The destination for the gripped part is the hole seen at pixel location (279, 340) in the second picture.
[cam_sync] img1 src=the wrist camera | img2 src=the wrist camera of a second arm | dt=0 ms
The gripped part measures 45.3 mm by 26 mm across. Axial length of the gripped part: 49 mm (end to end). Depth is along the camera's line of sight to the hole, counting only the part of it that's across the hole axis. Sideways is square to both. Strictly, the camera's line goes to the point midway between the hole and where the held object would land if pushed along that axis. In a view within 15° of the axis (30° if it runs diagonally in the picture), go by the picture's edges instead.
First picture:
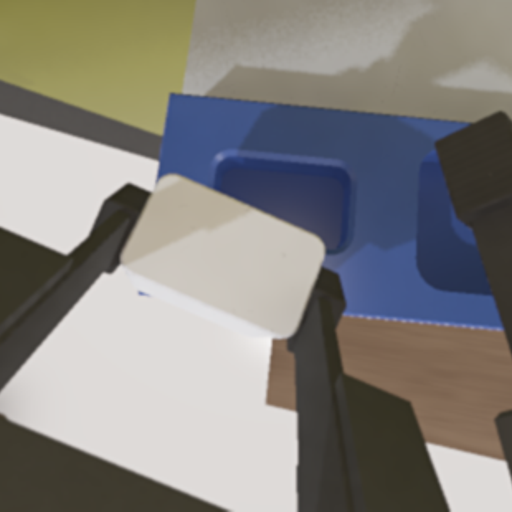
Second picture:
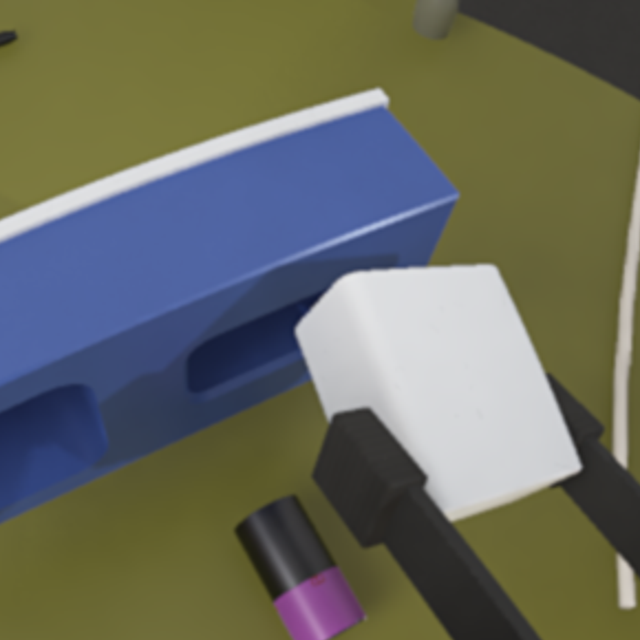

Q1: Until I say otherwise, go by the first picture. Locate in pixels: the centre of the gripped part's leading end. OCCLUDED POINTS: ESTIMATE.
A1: (211,273)
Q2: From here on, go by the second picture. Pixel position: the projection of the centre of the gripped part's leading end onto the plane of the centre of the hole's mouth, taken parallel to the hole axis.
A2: (366,251)
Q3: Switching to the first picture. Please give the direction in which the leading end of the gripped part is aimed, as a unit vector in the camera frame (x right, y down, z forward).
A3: [-0.21, 0.34, 0.92]
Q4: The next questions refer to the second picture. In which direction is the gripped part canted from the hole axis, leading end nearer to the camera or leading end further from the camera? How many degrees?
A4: Nearer, 1 degree
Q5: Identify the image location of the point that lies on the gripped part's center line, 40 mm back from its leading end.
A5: (466,464)
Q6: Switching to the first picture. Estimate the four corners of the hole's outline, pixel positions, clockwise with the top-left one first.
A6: (217,153), (353,166), (347,250), (206,237)
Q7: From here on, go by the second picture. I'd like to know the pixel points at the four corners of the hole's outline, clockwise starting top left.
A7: (191,350), (372,274), (350,334), (191,405)
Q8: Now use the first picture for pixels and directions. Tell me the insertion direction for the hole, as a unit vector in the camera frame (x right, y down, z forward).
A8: [-0.04, 0.27, 0.96]
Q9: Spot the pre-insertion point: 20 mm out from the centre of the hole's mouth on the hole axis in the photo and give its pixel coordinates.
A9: (281,193)
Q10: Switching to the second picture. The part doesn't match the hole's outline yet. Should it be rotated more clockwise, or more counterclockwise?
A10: It should be rotated more counterclockwise.
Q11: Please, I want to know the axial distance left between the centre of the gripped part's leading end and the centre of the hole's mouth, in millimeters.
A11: 13.4 mm
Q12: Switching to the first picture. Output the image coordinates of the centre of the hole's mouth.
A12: (281,201)
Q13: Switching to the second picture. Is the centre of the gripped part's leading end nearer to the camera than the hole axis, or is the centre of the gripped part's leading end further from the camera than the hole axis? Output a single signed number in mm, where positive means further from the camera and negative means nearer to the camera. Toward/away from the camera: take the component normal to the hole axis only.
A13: -15.8
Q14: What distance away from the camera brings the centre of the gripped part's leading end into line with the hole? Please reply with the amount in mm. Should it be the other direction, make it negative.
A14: 15.8
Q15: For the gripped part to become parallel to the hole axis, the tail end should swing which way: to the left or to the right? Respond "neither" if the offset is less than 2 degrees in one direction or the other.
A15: Right
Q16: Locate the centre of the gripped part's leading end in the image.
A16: (398,296)
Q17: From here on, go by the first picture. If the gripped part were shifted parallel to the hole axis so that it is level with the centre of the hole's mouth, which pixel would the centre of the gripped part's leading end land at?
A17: (215,274)
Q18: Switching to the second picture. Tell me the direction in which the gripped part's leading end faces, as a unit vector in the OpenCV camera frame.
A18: [-0.29, -0.93, 0.23]
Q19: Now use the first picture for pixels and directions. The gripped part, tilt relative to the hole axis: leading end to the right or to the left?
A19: Left
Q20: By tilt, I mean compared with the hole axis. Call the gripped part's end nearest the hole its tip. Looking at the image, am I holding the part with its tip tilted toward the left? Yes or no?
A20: Yes
